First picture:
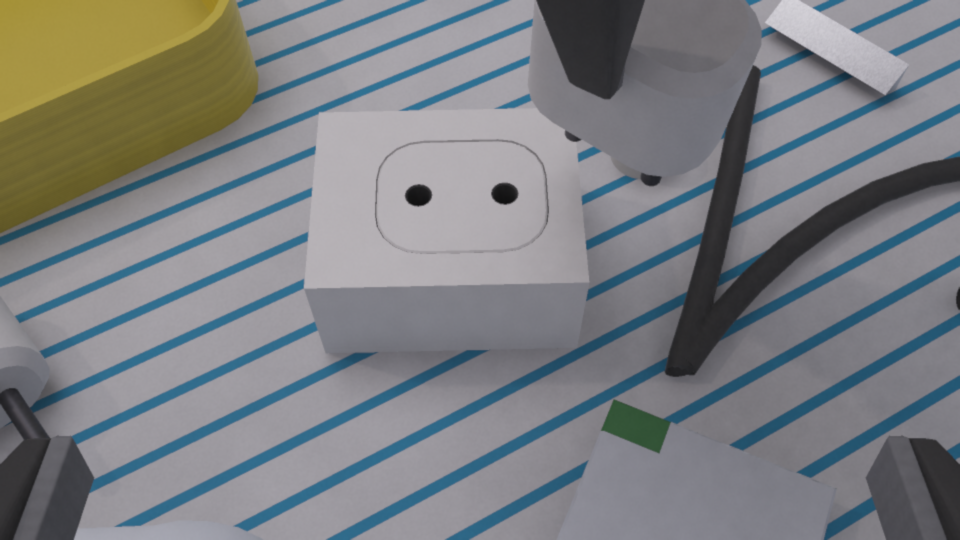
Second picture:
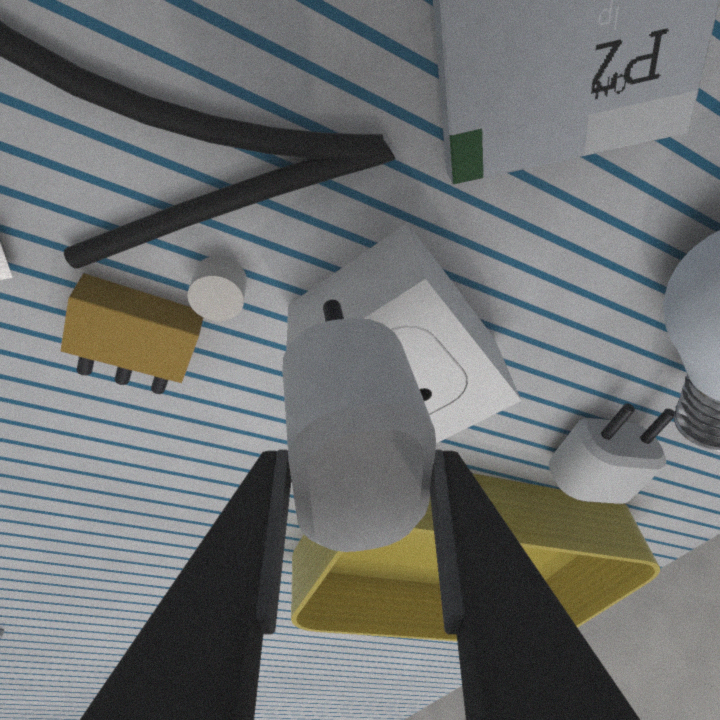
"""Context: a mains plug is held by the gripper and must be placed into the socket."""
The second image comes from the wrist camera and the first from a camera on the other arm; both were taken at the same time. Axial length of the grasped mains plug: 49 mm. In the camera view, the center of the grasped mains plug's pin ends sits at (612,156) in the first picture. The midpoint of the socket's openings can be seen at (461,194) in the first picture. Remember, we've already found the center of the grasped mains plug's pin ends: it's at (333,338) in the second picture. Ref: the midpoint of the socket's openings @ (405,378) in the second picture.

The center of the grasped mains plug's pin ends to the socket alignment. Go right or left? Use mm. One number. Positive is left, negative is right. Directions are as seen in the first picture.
31.8
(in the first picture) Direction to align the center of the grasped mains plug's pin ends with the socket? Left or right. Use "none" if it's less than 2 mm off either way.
Left
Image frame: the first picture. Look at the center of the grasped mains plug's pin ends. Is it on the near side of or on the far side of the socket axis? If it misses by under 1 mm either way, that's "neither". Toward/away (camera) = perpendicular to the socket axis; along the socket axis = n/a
Far side
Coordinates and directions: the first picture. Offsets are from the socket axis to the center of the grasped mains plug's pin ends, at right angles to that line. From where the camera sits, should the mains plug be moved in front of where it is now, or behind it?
in front
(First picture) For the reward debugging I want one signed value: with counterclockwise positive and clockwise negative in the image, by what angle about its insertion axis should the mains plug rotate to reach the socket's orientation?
36°
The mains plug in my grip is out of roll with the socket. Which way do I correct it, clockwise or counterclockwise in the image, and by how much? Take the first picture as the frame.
Counterclockwise, by 36°.
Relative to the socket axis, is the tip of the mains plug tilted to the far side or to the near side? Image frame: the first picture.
Far side
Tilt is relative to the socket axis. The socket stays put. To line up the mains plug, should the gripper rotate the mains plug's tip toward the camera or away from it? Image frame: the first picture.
Rotate the tip 6° toward the camera.
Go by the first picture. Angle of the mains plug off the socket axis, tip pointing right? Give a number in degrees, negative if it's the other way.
-1
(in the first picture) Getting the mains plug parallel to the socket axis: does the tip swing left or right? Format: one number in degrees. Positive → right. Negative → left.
1
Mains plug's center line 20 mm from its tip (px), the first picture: (625,102)
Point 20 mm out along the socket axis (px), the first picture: (459,136)
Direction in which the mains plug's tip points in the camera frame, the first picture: [0.00, 0.42, 0.91]
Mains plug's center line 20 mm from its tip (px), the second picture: (344,390)
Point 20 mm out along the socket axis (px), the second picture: (416,429)
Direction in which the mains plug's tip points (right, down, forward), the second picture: [-0.16, -0.61, 0.78]
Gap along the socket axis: 9.3 mm
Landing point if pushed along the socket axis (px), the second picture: (331,316)
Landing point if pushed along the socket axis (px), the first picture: (607,182)
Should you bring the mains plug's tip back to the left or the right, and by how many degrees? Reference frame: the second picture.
The right, 5°
